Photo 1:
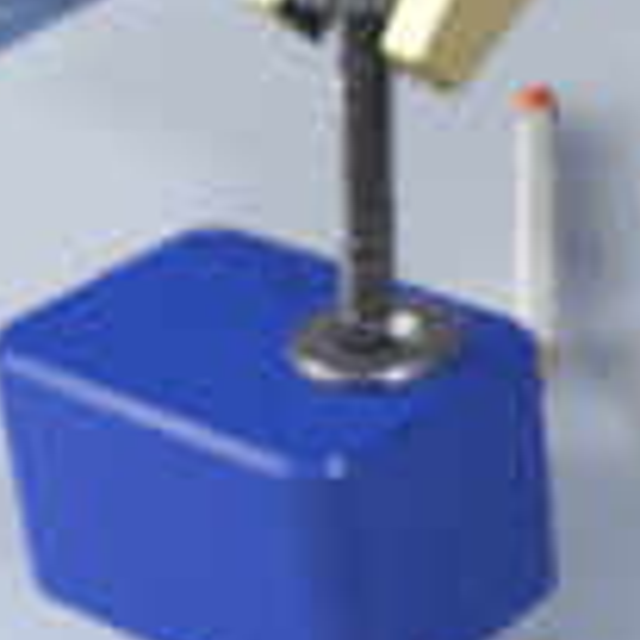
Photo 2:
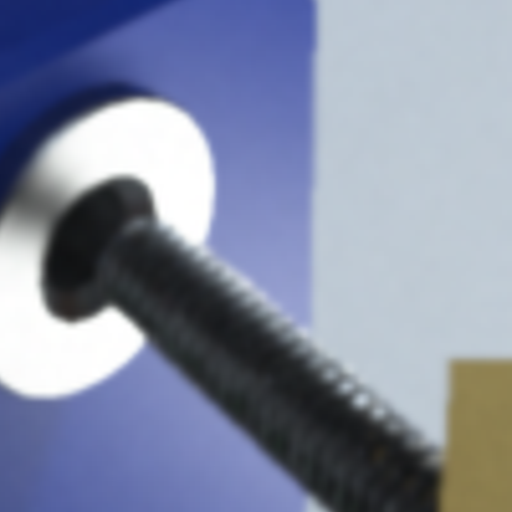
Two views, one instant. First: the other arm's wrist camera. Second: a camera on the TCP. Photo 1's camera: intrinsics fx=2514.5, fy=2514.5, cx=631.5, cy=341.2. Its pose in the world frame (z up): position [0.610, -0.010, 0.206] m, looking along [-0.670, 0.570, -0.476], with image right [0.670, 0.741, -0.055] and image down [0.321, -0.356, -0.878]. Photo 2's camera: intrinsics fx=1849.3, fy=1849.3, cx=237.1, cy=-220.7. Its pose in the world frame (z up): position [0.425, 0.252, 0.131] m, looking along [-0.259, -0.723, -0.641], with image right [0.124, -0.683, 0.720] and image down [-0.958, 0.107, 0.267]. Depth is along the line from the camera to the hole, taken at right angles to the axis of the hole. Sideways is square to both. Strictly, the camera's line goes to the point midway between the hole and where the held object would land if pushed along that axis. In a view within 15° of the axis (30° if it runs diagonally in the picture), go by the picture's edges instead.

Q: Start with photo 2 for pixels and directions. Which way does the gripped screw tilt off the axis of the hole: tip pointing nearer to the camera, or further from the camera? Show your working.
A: If it were straight, the gripped screw would be seen about 54° from end-on
It's seen about 49° from end-on
Its back end leans 54 - 49 = 5° nearer to the camera, so its tip points further from the camera
Answer: further
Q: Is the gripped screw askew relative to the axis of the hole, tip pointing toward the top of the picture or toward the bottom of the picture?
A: up
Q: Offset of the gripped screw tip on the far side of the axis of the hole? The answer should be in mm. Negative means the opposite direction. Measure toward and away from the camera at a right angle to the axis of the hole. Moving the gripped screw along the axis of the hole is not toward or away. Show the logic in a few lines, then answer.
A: Photo 2: tip at (138, 260), hole at (100, 249)
Photo 1: tip at (368, 317), hole at (376, 334)
Let g be the gap along the axis, d the offset away from photo 2's camera, and s the offset downward in photo 2
s ≈ -0.8 mm
In photo 2 it looks 2.8 mm out along the axis: 0.8 g + 0.61 d = 2.8
In photo 1 it looks -0.8 mm across the axis (right is positive): -1.0 d + 0.08 s = -0.8
Solving: g = 2.9 mm, d = 0.7 mm
Answer: 0.7
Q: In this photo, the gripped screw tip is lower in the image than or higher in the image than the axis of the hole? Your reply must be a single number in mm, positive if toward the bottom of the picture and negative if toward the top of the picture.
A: -0.8
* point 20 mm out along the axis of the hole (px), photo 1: (360, 203)
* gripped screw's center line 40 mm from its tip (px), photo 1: (365, 32)
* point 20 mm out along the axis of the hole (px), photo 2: (297, 374)
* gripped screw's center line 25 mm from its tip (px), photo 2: (356, 457)
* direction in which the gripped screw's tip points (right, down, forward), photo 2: [-0.61, -0.32, 0.73]
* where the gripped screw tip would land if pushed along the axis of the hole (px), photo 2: (110, 243)
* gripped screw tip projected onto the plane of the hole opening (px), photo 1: (370, 337)
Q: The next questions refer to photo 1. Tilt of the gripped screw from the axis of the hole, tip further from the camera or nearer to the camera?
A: nearer
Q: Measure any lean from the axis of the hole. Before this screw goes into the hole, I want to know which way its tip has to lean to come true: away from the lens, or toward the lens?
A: Away from the lens
